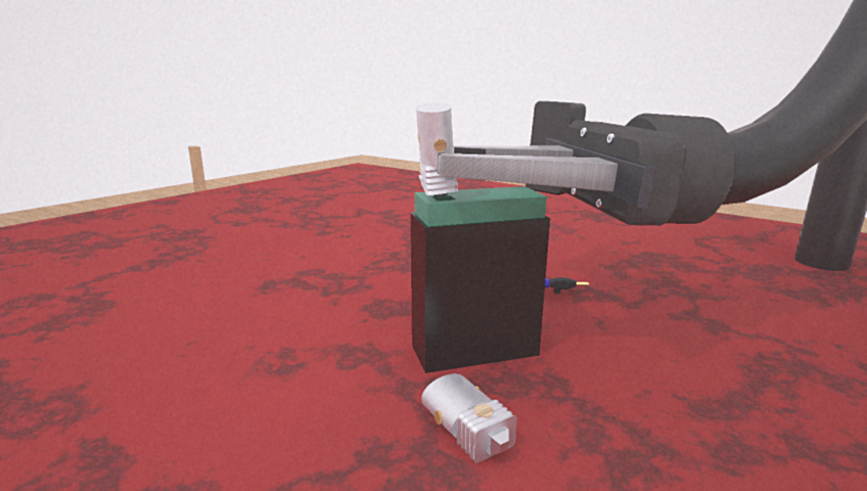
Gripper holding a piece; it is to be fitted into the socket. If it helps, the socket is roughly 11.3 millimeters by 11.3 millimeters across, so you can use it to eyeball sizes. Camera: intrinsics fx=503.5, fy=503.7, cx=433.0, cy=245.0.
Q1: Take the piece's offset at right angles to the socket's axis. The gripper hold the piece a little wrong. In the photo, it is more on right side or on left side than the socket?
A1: Left side
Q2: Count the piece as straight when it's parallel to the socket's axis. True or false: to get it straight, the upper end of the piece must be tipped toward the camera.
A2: False
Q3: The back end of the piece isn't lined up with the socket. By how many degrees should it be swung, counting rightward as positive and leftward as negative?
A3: +4°
